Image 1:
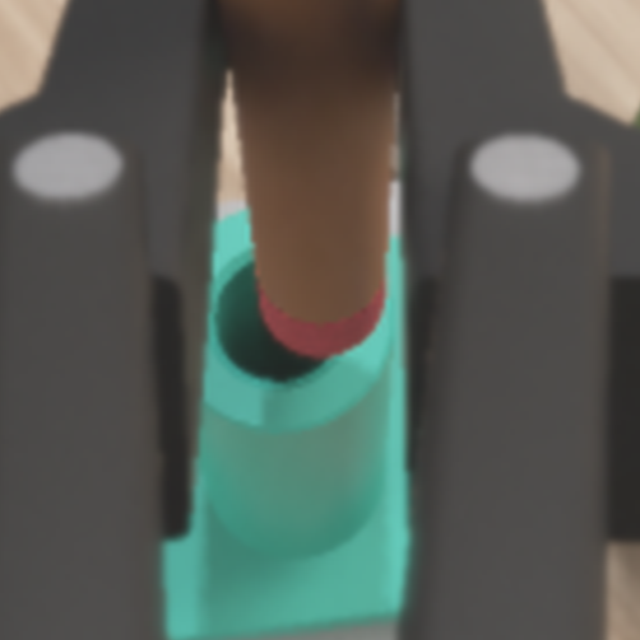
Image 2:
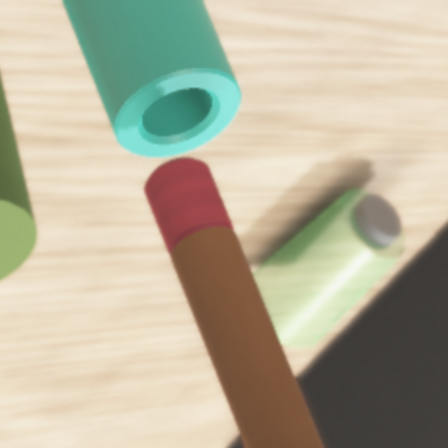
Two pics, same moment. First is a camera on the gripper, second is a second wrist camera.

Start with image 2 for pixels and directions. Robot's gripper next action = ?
Move the grasped pen 4 mm to the right and 1 mm toward the viewer. Then guide it straight in.
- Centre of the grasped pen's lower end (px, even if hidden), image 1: (323, 297)
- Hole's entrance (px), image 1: (278, 315)
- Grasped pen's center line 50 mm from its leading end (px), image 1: (313, 88)
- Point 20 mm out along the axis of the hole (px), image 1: (271, 249)
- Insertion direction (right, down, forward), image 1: [0.01, 0.36, 0.93]
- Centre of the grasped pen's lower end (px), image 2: (174, 174)
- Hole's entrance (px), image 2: (179, 117)
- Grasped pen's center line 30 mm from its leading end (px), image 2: (251, 366)
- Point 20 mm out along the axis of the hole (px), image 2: (230, 242)
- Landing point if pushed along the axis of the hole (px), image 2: (156, 129)
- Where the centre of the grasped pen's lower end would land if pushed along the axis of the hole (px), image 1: (324, 320)
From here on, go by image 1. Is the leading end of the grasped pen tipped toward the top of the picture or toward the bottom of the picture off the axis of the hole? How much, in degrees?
0 degrees
